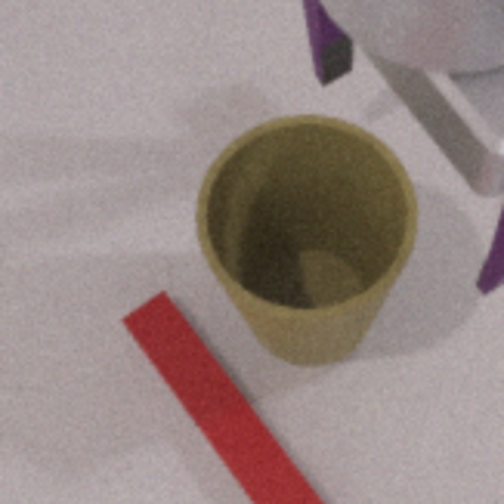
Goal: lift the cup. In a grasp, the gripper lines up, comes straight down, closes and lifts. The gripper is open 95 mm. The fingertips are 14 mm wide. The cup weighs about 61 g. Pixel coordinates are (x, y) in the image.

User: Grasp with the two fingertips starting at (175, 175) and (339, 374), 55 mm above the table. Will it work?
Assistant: Yes
